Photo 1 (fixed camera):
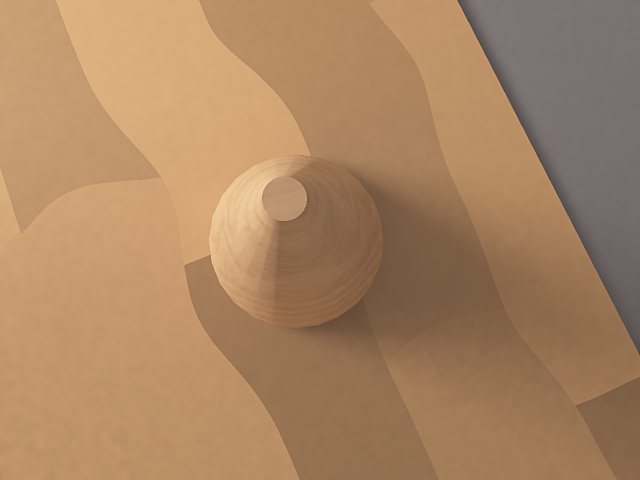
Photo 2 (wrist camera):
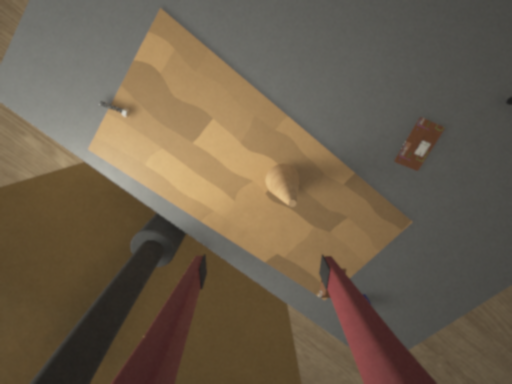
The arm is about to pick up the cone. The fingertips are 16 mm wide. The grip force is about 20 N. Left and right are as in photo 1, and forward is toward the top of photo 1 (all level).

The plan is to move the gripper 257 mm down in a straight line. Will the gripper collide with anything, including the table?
Yes
